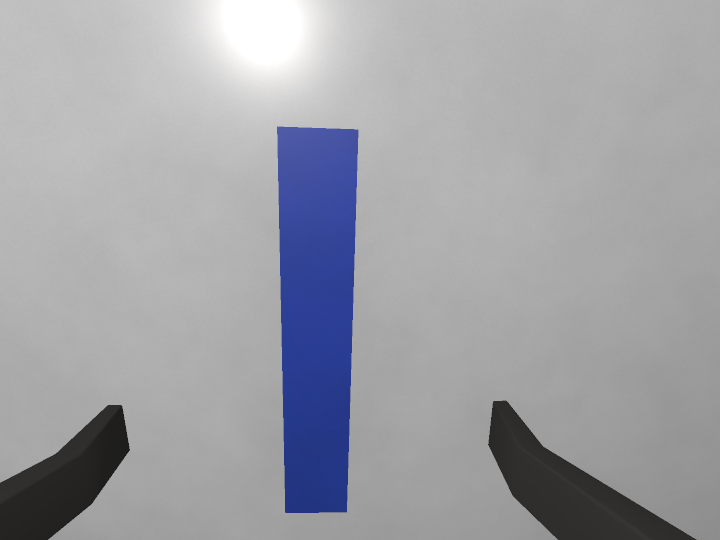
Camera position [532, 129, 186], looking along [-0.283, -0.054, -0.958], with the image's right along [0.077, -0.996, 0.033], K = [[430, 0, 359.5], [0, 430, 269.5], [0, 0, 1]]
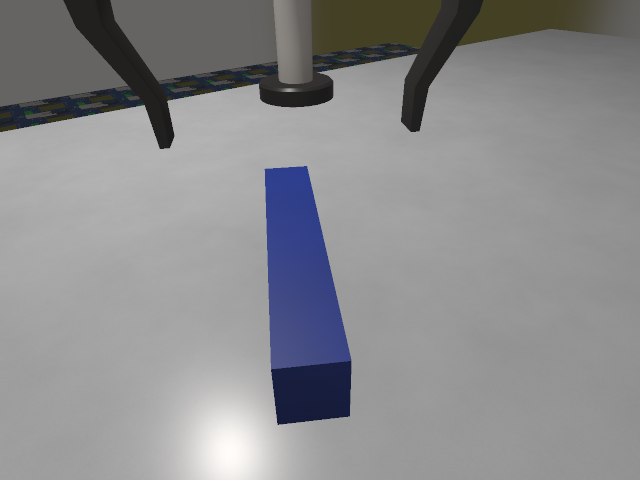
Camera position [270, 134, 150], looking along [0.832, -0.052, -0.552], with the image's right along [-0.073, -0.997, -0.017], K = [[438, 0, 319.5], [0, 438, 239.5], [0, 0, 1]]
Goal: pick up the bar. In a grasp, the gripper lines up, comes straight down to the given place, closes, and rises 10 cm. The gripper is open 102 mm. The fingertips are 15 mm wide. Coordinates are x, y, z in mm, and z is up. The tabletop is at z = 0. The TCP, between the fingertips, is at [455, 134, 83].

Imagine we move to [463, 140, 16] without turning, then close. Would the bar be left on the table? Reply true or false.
false

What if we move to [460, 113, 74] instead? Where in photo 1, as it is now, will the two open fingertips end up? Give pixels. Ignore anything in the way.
[212, 400] and [551, 396]

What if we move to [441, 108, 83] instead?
[219, 473] and [566, 467]

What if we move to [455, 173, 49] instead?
[56, 360] and [350, 358]

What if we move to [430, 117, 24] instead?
[238, 393] and [475, 390]
